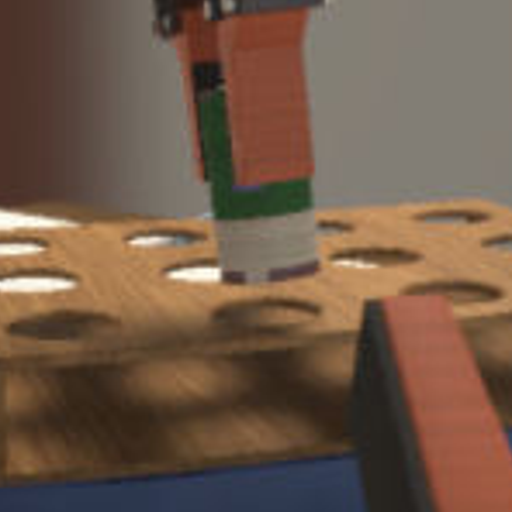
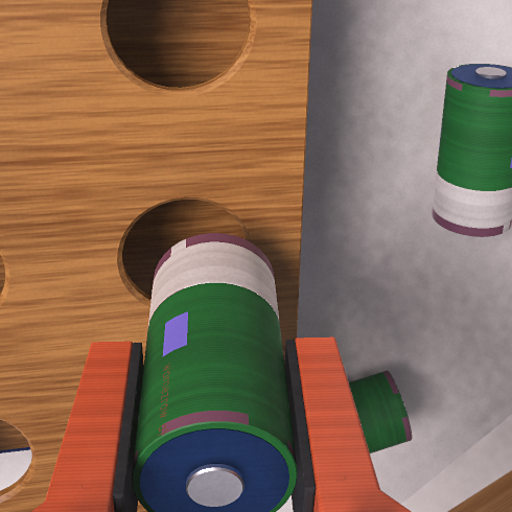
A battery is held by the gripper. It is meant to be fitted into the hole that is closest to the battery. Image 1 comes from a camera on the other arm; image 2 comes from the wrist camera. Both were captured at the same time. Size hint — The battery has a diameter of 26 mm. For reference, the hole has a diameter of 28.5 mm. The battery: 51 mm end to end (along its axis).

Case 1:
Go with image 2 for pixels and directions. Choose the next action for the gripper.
Tilt the battery's rear end 7° right and 4° toward the camera, pivoting on its tip. Shift the battery 5.1 mm left and 1.1 mm toward the camera. Then slide it straight in.
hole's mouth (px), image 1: [265, 309]
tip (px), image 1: [270, 276]
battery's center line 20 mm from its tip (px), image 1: [262, 200]
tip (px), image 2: [214, 281]
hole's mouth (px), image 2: [186, 257]
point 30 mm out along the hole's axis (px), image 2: [199, 340]
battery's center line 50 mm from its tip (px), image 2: [215, 481]
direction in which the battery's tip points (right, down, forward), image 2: [-0.06, -0.48, 0.87]
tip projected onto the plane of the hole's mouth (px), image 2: [209, 257]
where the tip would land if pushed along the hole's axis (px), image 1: [270, 314]

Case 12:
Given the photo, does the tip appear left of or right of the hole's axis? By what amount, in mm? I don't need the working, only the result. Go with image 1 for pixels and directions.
right, 1.3 mm
